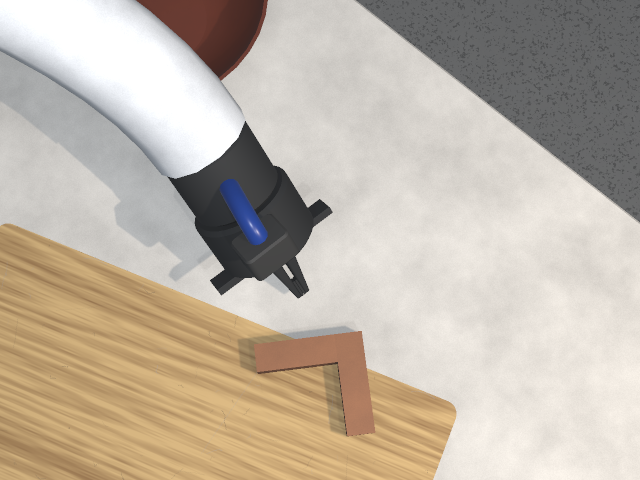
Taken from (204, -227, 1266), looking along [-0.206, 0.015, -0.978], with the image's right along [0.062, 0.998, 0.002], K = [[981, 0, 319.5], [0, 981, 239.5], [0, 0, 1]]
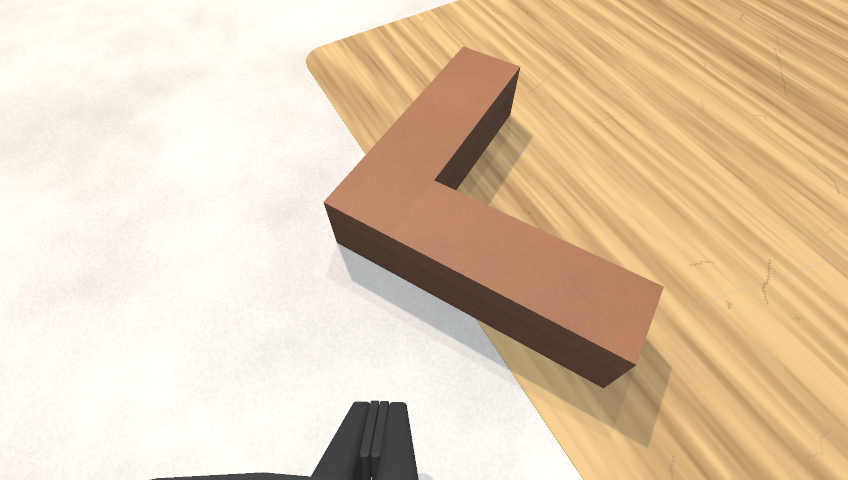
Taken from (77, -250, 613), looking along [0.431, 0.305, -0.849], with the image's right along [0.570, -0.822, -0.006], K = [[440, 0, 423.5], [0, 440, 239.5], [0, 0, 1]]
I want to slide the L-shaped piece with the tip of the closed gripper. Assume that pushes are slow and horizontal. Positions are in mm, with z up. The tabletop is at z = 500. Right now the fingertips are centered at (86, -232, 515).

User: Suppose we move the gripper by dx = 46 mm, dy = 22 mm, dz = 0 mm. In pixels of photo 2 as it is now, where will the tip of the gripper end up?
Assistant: (419, 214)

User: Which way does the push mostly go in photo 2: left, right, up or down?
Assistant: up

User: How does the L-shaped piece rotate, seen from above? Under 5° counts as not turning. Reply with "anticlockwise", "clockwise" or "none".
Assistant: clockwise

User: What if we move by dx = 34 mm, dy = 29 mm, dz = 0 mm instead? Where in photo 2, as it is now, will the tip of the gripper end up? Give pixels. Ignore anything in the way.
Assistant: (372, 234)

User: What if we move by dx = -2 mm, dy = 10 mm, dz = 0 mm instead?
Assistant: (337, 392)

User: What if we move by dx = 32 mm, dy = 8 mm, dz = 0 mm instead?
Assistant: (433, 279)
